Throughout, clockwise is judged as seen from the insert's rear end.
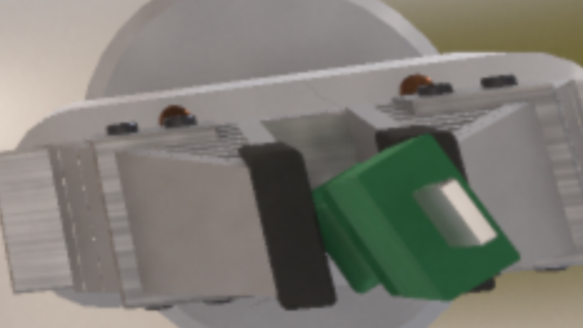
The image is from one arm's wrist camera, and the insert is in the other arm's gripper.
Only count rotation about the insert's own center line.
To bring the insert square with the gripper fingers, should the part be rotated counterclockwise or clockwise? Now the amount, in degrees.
Counterclockwise, 22.7°
